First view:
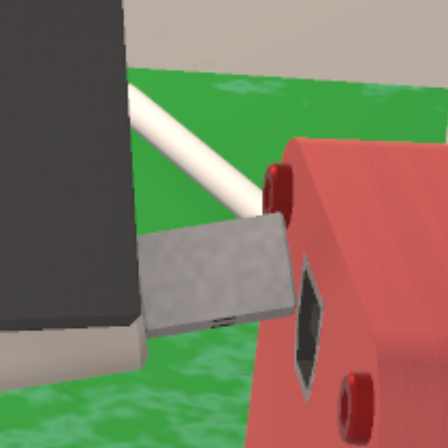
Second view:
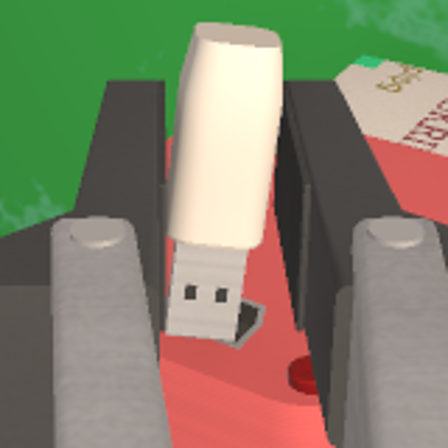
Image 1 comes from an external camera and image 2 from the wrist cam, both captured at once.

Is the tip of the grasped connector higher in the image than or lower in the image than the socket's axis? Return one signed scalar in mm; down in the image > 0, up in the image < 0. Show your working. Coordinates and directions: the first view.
Tip at [288, 265], socket at [307, 331]
Gap along the axis ≈ 2.1 mm
Pushed straight in, it lands at [315, 266]
Its miss has a component of 65.8 px up in the image
Scale that way ≈ 12.72 px/mm
Offset = 65.8 / 12.72 = 5.2 mm
Answer: -5.2
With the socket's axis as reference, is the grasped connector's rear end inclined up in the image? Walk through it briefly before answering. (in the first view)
Tip at [288, 265]
10 mm back along its center line: [161, 285]
If it were straight, that would be at [160, 259]
The difference has a component of 25.7 px down in the image
At about 12.75 px/mm, that's 25.7 / 12.75 = 2.0 mm
Its rear end leans asin(2.0 / 10) = 12° that way, so its tip points up in the image
Answer: No
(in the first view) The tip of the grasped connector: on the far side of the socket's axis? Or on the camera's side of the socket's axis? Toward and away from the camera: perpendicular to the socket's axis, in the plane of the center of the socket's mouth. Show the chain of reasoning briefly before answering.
The first view: tip at [288, 265], socket at [307, 331]
The second view: tip at [198, 325], socket at [222, 316]
Let g be the gap along the axis, d the offset away from the first view's camera, and s the offset downward in the first view
s ≈ -5.2 mm
In the first view it looks 1.7 mm out along the axis: 0.98 g + 0.18 d = 1.7
In the second view it looks -2.7 mm across the axis (right is positive): 0.99 d + 0.11 s = -2.7
Solving: g = 2.1 mm, d = -2.1 mm
Answer: Camera's side
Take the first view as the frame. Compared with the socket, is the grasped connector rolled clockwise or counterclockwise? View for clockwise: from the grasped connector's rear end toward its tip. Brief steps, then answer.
Across its tip, its midline runs from [280, 219] to [296, 310]
Matched to the socket, that would run from [282, 223] to [293, 306]
So it's rolled about 33° counterclockwise
Answer: Counterclockwise
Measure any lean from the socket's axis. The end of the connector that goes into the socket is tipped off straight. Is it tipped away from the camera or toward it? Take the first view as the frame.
toward
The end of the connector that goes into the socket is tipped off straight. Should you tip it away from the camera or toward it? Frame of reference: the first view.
away
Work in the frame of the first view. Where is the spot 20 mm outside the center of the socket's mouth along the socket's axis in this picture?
[54, 321]
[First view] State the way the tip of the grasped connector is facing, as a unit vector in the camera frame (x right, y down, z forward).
[0.98, -0.16, -0.10]
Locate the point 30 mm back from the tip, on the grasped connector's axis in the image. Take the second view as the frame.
[232, 78]
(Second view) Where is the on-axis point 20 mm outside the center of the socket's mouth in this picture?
[223, 172]
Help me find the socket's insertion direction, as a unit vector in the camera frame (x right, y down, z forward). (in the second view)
[0.02, 0.87, 0.49]
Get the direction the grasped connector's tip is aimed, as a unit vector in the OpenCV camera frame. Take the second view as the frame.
[-0.11, 0.94, 0.32]
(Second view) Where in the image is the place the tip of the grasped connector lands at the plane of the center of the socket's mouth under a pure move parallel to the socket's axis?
[198, 340]
